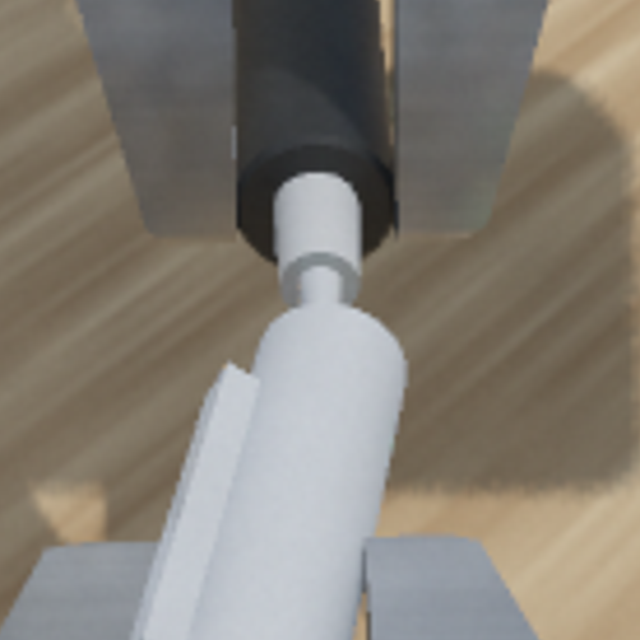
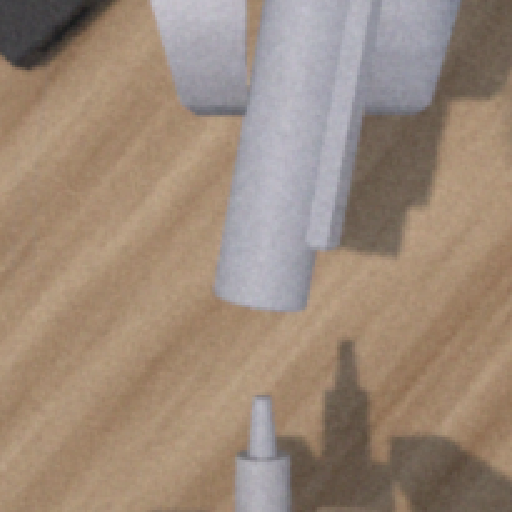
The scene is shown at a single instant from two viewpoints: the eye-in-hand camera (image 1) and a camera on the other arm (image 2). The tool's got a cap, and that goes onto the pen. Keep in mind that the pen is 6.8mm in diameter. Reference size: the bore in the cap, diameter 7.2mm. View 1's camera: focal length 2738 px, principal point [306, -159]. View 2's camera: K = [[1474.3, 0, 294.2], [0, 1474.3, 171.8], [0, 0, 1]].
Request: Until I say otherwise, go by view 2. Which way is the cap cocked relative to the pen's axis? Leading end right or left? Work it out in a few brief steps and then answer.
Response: Leading end at [259, 300]
30 mm back along its center line: [307, 30]
If it were straight, that would be at [258, 26]
The difference has a component of 49.0 px right
At about 9.23 px/mm, that's 49.0 / 9.23 = 5.3 mm
Its rear end leans asin(5.3 / 30) = 10° that way, so its leading end points left
=> Left
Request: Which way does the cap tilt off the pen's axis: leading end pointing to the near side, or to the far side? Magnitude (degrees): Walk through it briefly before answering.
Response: If it were straight, the cap would be seen about 82° from end-on
It's seen about 79° from end-on
Its rear end leans 82 - 79 = 3° to the near side, so its leading end points to the far side
=> Far side, 3 degrees
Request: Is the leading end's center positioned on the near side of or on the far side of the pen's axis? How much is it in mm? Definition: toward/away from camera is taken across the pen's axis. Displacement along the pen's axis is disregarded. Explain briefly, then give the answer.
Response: View 2: leading end at [259, 300], pen at [262, 396]
View 1: leading end at [331, 365], pen at [322, 339]
Let g be the gap along the axis, d the offset away from view 2's camera, and s the offset to the right in view 2
s ≈ -0.3 mm
In view 2 it looks 10.4 mm out along the axis: 0.98 g + 0.2 d = 10.4
In view 1 it looks 1.8 mm out along the axis: 0.61 g + 0.79 d - 0.03 s = 1.8
Solving: g = 12.0 mm, d = -7.0 mm
=> Near side, 7.0 mm
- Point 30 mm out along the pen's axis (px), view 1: [336, 628]
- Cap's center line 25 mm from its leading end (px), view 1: [273, 602]
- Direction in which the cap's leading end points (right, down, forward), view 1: [0.15, -0.40, 0.90]
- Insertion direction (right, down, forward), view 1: [-0.03, -0.45, 0.89]
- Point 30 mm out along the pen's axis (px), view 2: [261, 135]
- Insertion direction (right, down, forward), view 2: [0.00, 1.00, 0.05]
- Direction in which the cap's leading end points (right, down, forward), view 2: [-0.18, 0.98, 0.10]
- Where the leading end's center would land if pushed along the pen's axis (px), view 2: [259, 409]
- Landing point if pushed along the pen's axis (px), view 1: [326, 261]
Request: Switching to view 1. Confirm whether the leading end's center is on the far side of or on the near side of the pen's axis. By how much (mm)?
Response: Near side, 7.0 mm
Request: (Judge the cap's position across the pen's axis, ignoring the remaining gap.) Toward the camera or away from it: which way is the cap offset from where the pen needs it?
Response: Toward
